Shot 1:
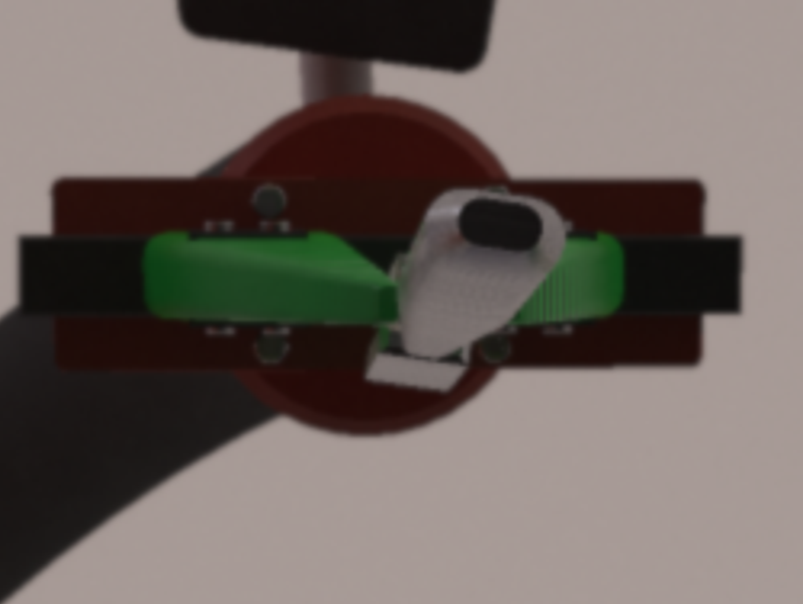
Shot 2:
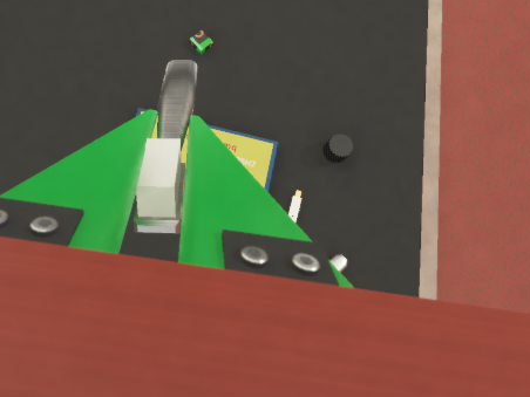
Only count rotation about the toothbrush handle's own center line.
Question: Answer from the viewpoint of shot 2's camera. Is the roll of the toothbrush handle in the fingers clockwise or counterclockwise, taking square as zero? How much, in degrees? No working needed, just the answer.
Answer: 8.4° counterclockwise
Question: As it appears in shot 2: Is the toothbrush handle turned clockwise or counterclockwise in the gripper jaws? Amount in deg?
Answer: 8.4° counterclockwise
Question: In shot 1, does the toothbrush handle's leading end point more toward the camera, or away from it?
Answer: toward
